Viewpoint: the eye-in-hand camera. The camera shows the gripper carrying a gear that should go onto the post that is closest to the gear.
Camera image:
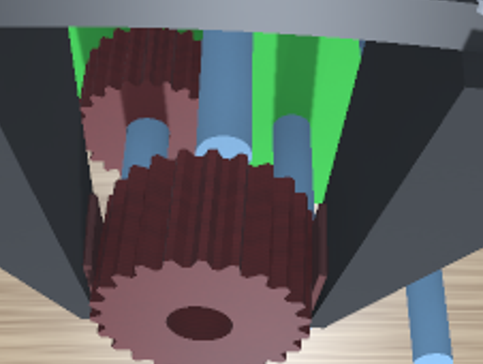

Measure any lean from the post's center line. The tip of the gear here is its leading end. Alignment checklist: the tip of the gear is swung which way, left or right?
right
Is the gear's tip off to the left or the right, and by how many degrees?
The right, 3°
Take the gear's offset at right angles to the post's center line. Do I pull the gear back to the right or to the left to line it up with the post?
right
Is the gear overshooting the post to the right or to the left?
left
